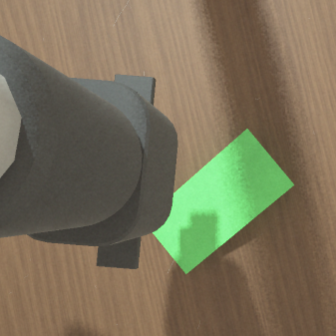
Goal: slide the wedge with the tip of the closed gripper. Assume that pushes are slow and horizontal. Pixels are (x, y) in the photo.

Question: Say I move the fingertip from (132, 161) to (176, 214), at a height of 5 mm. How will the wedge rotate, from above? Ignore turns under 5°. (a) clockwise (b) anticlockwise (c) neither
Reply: b
